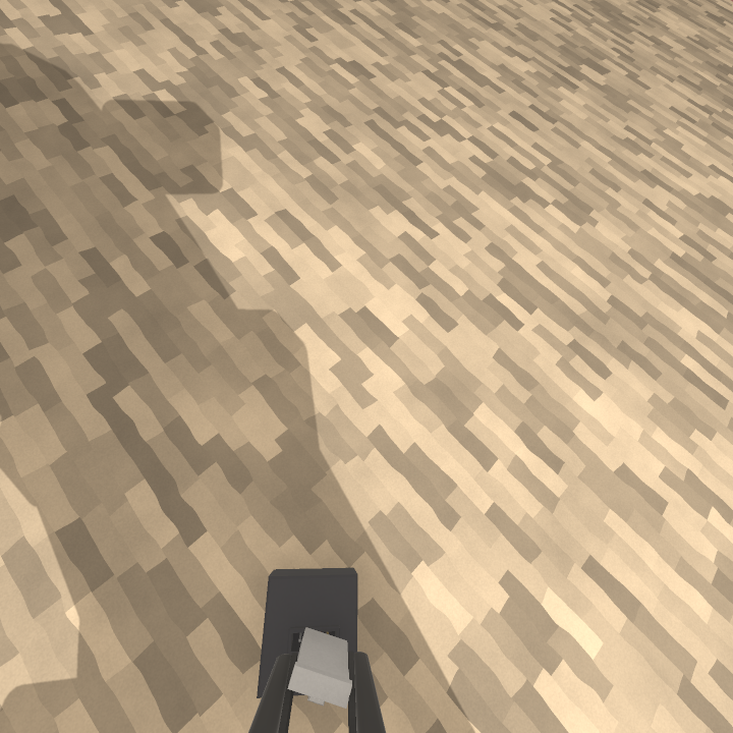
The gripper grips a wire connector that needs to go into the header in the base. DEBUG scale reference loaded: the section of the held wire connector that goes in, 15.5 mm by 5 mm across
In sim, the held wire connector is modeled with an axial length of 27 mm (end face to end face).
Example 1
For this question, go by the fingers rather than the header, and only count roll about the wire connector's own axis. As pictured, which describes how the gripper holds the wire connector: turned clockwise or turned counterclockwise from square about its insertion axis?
It's held turned clockwise from square.
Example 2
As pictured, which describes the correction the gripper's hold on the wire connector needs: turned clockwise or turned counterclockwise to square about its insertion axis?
It needs to be turned counterclockwise.
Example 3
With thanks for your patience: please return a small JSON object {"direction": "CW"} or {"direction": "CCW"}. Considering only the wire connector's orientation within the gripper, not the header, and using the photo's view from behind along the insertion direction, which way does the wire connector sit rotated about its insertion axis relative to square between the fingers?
{"direction": "CW"}
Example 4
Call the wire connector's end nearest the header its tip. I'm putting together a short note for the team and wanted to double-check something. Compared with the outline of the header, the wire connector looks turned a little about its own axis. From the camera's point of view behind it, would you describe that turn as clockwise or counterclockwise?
Clockwise
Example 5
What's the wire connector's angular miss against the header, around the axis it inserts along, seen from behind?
16 degrees clockwise
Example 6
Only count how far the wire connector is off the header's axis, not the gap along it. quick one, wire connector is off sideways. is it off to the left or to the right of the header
to the right
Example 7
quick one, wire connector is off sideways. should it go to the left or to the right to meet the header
to the left
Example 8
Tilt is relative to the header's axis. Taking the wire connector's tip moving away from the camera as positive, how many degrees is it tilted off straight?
-4°
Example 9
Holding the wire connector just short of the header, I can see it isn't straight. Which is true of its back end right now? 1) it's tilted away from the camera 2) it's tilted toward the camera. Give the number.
1
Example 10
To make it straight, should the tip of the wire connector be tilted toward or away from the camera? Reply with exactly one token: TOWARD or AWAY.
AWAY
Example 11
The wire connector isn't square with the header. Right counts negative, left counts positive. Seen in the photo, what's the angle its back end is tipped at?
3°
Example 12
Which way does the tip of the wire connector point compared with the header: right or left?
Right
